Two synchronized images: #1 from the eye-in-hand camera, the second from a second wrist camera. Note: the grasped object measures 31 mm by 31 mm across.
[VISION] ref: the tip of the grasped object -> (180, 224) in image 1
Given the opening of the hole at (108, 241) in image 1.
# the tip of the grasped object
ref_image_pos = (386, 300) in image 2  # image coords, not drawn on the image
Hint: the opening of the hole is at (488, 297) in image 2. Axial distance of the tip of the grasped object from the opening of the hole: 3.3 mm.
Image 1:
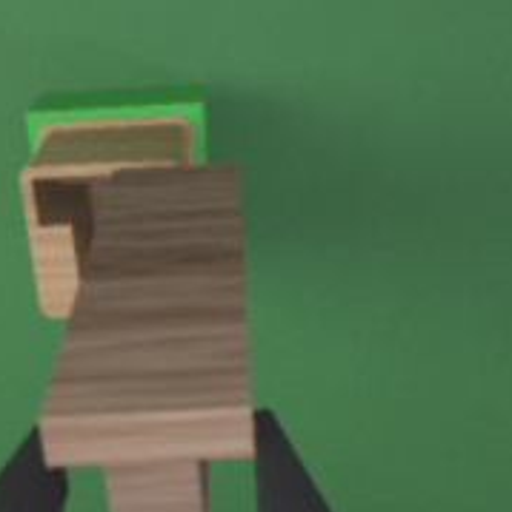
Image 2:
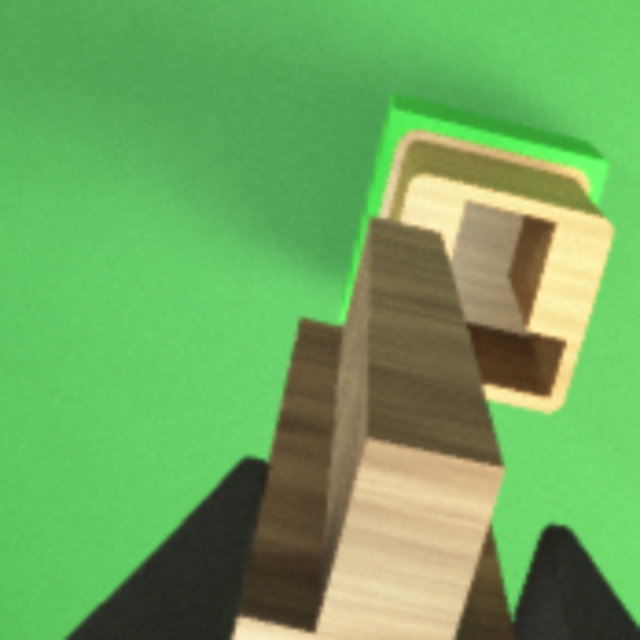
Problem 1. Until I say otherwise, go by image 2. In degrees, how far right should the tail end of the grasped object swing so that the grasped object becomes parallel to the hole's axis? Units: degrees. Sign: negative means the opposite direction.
-1

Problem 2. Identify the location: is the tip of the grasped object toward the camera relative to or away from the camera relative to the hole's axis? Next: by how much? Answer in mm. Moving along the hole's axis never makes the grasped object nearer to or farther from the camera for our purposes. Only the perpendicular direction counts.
Toward, 3 mm

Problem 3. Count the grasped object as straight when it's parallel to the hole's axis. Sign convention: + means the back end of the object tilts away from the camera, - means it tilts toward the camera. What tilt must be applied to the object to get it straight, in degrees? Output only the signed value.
+2

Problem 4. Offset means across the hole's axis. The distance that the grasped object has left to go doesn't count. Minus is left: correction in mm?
20 mm

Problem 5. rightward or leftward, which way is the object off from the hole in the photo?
leftward
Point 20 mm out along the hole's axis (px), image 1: (100, 268)
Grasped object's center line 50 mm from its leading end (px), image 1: (173, 306)
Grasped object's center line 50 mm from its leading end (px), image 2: (389, 380)
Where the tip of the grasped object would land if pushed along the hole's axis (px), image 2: (386, 295)
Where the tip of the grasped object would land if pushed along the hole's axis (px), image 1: (181, 220)
